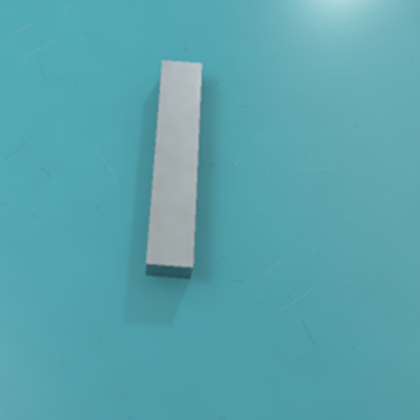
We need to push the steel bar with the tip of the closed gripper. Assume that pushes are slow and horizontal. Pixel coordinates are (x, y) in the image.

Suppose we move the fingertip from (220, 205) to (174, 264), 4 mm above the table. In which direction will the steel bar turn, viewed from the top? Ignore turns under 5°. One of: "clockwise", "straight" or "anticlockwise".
clockwise
